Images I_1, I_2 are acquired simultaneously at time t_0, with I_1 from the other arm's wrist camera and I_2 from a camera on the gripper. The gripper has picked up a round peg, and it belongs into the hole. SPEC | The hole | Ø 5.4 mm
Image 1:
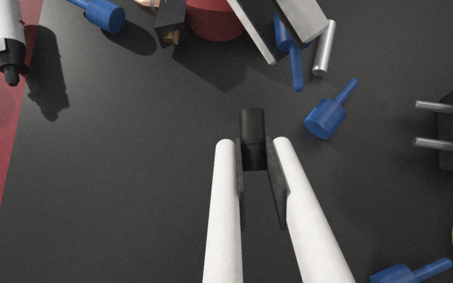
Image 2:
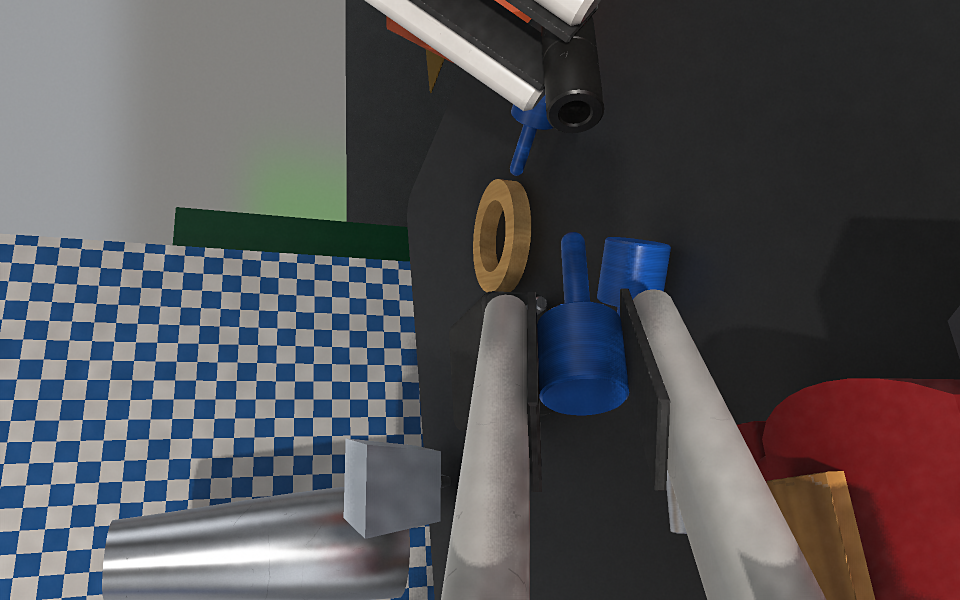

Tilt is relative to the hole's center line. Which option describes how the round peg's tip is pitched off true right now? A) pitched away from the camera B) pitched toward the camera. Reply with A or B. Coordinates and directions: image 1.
A
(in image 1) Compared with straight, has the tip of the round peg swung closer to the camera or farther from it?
farther
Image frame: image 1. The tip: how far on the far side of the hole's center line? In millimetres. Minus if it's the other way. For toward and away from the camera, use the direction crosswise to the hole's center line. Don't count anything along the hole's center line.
12
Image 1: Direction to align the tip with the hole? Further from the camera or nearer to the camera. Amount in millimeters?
12 mm nearer
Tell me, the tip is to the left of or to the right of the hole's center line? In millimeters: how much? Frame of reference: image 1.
20 mm right
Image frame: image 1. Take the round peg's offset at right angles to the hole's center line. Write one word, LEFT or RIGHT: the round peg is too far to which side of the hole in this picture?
RIGHT
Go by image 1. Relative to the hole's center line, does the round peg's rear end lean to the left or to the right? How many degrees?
2° left
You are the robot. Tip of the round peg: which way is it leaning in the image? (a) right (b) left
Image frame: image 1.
a
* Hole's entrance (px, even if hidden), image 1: (251, 110)
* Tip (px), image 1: (298, 91)
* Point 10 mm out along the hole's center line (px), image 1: (250, 85)
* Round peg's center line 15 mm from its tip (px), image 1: (295, 57)
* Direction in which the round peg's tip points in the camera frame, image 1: [0.07, 0.99, -0.09]
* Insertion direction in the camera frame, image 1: [0.04, 0.99, -0.12]
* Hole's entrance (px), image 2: (575, 113)
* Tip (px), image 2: (572, 234)
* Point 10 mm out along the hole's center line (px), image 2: (579, 156)
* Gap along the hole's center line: 9 mm
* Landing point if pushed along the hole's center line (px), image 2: (569, 199)
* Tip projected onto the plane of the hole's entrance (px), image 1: (300, 112)
